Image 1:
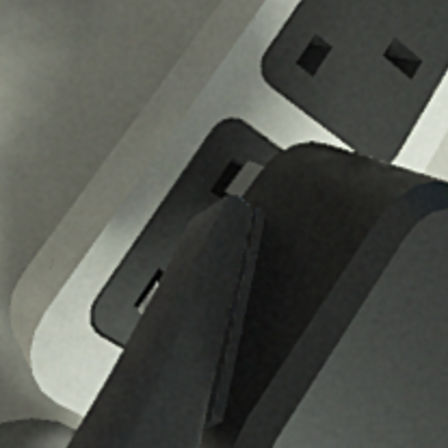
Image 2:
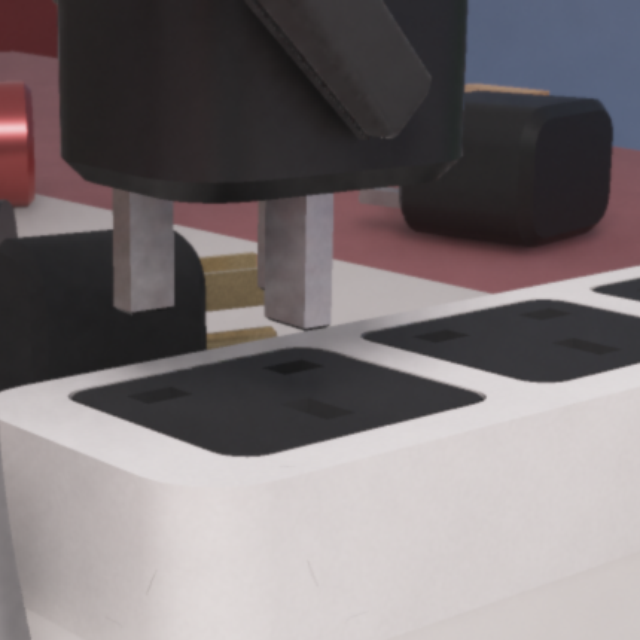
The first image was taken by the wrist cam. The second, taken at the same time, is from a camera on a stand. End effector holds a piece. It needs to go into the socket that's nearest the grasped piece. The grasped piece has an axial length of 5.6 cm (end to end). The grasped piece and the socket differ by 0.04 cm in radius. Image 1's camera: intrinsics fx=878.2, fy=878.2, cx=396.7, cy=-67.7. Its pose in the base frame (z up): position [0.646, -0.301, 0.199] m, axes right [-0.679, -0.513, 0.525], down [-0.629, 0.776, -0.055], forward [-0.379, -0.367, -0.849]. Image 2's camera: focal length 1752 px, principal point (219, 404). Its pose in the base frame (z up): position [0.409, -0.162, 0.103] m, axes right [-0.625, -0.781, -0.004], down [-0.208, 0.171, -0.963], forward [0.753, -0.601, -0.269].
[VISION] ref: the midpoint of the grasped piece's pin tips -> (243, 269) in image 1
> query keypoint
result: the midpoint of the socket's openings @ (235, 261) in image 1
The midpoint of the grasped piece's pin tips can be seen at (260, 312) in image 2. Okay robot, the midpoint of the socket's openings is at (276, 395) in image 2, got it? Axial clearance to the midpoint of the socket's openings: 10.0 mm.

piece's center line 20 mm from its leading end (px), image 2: (261, 150)
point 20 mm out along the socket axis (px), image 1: (280, 294)
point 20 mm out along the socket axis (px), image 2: (277, 236)
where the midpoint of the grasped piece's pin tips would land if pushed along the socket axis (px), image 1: (222, 254)
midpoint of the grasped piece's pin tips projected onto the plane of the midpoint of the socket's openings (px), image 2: (260, 391)
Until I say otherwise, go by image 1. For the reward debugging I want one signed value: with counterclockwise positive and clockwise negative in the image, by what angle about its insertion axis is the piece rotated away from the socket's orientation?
-4°
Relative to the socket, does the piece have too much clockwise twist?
Yes.
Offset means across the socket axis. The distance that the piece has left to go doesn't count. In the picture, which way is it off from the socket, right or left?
left
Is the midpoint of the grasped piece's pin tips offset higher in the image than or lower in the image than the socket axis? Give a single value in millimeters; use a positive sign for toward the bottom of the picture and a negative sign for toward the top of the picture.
-2
